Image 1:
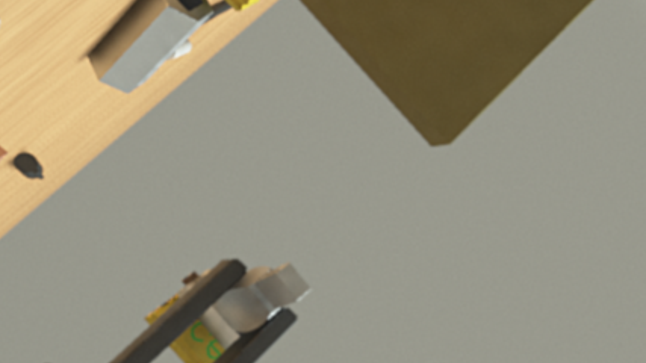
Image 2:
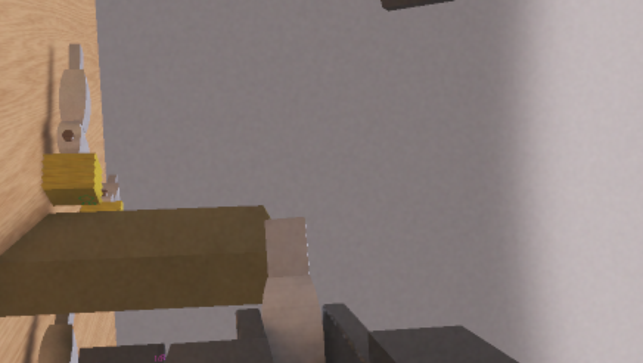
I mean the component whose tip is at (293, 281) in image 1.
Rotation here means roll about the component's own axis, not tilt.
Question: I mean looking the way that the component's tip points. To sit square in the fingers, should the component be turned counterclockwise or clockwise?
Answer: Clockwise

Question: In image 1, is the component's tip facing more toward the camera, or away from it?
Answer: Toward

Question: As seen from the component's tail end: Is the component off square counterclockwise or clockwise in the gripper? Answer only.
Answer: Counterclockwise

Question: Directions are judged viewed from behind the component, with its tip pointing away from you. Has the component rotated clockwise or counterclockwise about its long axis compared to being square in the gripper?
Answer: Counterclockwise

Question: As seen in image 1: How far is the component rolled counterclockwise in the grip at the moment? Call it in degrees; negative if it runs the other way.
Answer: -6.8
